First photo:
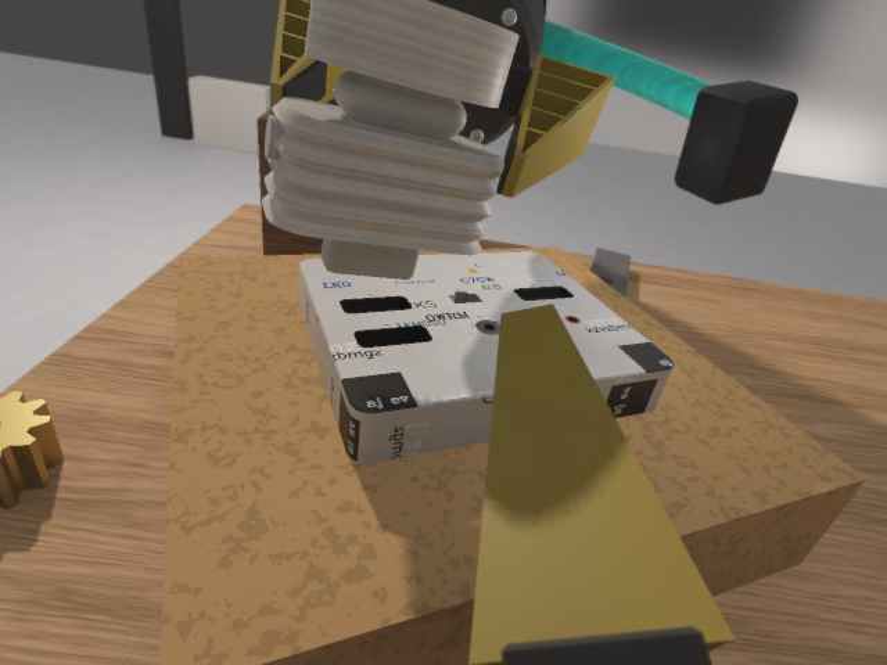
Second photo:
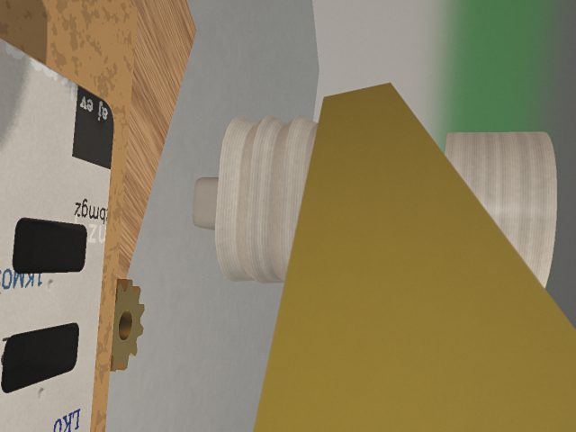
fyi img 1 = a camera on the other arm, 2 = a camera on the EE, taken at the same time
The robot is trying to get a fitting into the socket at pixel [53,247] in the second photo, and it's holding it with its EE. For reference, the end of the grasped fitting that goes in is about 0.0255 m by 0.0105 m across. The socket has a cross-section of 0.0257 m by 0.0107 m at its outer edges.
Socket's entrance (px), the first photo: x=393, y=336
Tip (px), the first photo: x=367, y=268
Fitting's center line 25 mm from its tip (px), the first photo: x=385, y=181
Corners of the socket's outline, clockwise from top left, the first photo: x=352, y=331, x=424, y=324, x=434, y=341, x=359, y=348
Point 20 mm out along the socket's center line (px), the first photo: x=398, y=282
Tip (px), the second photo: x=218, y=207
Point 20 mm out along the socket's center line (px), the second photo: x=144, y=252
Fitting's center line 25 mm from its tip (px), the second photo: x=326, y=211
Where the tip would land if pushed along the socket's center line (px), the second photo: x=91, y=202
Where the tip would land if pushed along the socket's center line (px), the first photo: x=361, y=358
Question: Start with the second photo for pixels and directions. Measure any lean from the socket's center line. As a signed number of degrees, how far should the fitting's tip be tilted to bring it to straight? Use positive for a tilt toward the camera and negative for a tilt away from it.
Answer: +8.2°
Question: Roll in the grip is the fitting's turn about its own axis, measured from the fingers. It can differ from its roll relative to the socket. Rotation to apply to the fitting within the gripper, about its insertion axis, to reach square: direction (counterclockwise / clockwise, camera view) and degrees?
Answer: clockwise, 28.5°
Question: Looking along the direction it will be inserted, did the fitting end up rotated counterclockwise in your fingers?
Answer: Yes
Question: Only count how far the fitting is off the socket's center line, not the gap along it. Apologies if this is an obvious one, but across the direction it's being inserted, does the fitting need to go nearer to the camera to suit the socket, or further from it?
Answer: nearer
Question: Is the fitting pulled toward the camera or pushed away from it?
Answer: pushed
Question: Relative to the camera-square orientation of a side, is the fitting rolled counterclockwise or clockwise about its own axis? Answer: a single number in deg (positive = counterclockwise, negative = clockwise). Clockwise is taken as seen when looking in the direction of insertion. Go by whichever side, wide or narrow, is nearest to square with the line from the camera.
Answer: -5.5
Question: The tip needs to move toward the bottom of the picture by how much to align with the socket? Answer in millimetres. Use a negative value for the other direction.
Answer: 10.1
